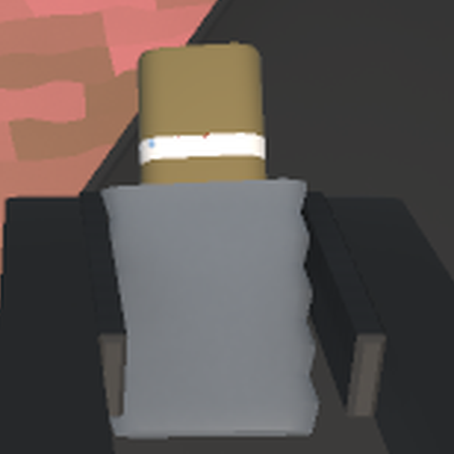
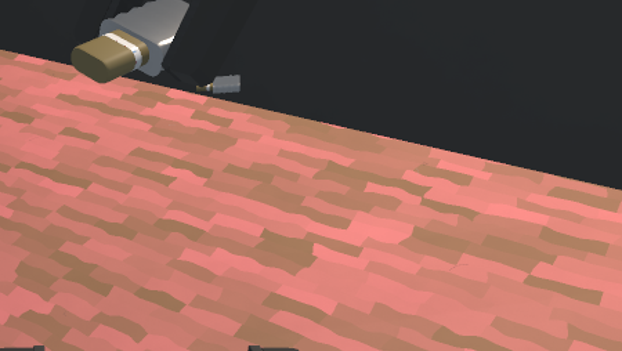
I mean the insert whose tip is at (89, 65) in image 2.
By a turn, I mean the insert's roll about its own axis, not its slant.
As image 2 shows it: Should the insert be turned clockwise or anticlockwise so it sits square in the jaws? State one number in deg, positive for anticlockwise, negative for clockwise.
11
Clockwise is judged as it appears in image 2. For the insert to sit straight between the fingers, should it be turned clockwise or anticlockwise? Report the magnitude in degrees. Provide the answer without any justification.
anticlockwise, 11°
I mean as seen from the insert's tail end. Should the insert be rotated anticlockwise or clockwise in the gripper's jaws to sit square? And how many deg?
clockwise, 11°
